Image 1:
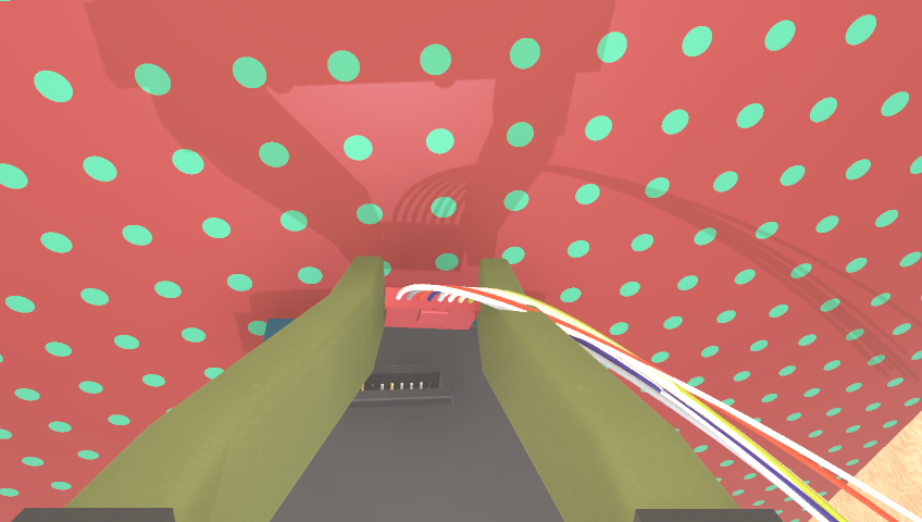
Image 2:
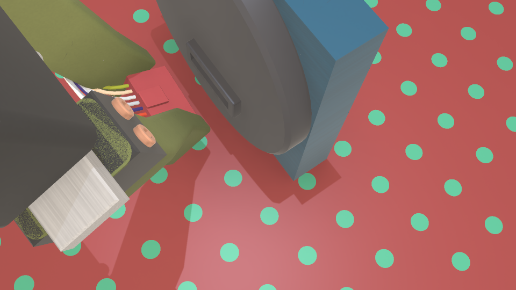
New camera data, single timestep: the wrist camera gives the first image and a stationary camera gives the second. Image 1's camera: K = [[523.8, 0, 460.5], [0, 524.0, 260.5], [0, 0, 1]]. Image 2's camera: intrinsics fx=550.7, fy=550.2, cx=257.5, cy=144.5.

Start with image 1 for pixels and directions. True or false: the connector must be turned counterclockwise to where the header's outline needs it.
True
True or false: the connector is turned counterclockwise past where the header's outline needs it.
False
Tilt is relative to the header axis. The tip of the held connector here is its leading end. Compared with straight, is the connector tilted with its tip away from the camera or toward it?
It's tilted with its tip away from the camera.
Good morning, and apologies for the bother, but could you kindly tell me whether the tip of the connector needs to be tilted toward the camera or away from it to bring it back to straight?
Toward
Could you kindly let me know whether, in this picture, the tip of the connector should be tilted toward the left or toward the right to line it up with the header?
The tip should be tilted toward the right.
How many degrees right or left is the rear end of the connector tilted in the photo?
4° right.
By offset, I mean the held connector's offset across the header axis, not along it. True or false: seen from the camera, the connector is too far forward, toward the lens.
False
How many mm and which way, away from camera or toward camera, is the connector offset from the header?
17 mm away from the camera.
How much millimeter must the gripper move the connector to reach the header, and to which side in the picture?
7 mm to the left
